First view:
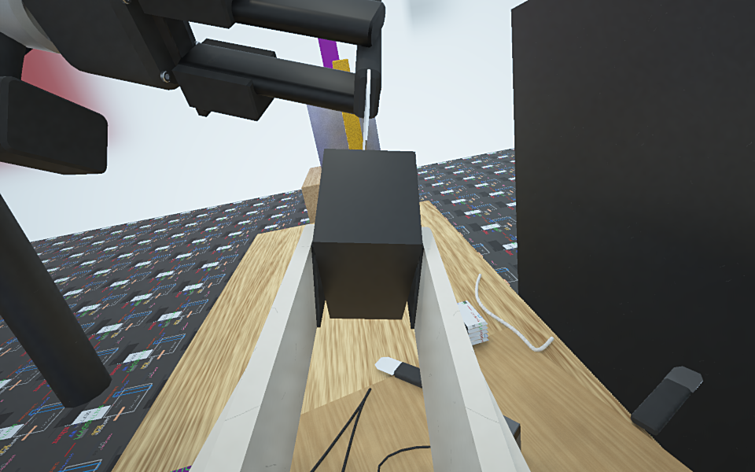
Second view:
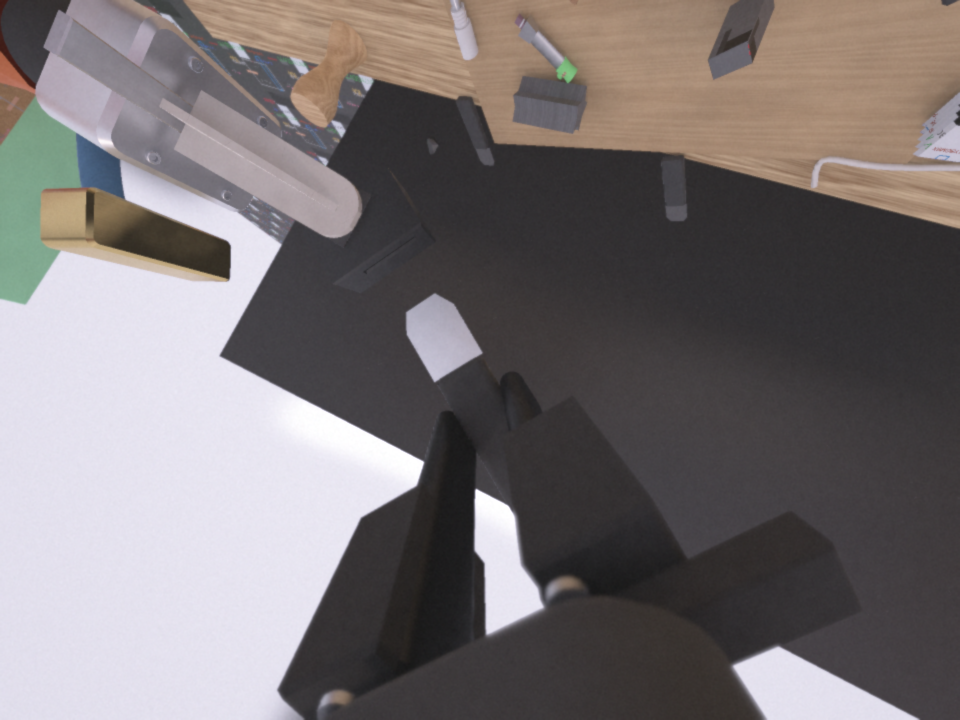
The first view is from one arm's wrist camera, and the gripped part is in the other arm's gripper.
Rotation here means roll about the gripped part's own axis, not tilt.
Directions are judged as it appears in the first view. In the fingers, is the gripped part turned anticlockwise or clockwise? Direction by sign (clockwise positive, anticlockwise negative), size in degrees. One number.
3

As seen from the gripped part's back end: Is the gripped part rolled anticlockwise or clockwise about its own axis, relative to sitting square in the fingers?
Anticlockwise
